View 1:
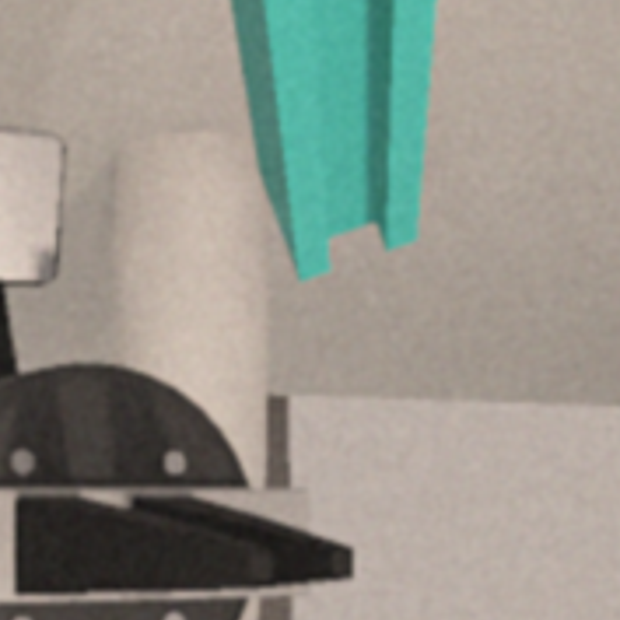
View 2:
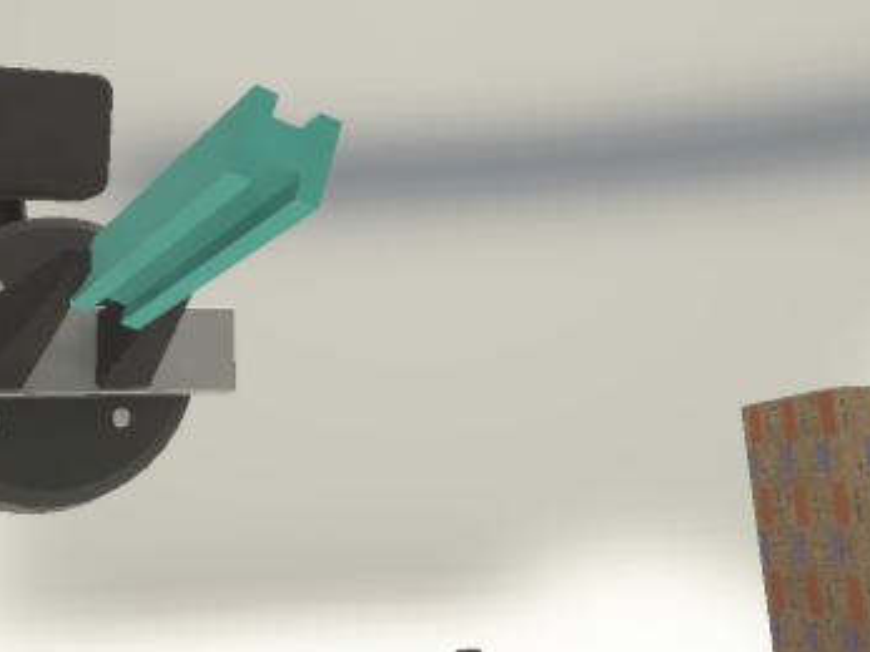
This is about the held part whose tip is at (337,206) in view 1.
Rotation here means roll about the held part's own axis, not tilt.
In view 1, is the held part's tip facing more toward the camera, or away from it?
Away

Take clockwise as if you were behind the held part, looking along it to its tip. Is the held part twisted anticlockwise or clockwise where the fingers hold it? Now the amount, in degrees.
Anticlockwise, 19°

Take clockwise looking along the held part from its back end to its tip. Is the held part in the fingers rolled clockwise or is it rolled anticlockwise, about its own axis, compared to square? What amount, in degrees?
Anticlockwise, 19°

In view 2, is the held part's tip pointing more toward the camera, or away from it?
Toward

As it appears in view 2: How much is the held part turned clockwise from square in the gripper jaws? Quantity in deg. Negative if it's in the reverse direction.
19
